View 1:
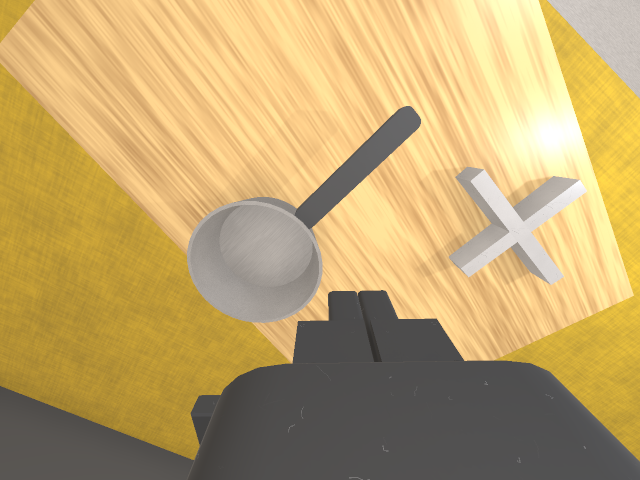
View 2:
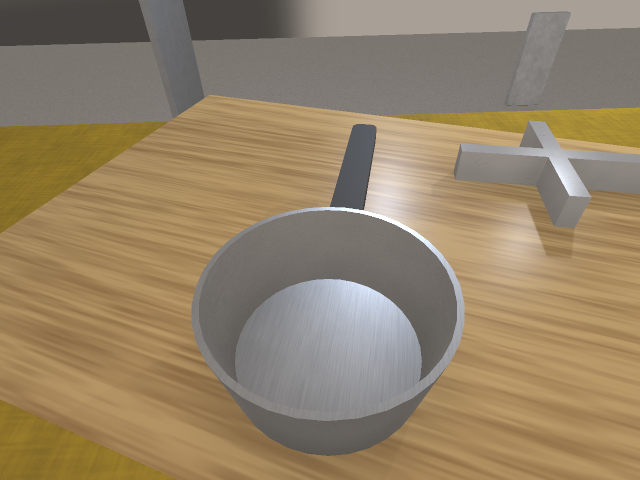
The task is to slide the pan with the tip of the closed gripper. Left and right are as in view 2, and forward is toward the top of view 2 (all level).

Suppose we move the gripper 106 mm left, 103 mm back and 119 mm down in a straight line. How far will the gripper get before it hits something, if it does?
All the way
